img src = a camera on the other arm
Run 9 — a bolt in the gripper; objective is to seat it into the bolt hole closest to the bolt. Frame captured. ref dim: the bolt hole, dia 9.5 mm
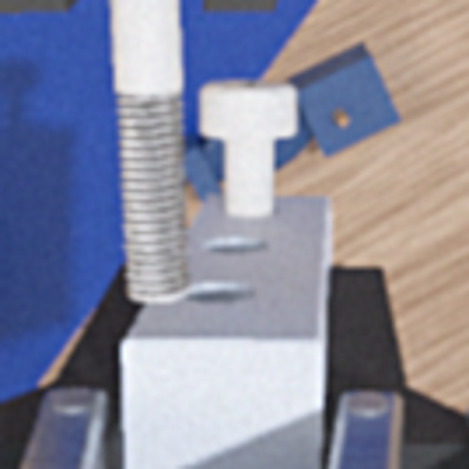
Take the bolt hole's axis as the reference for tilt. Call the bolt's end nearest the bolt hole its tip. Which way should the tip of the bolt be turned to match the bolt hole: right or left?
Left
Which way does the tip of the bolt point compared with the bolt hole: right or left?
Right
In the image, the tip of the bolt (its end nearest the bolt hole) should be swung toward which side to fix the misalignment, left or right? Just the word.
left
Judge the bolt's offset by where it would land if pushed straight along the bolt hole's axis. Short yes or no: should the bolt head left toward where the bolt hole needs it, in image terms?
No
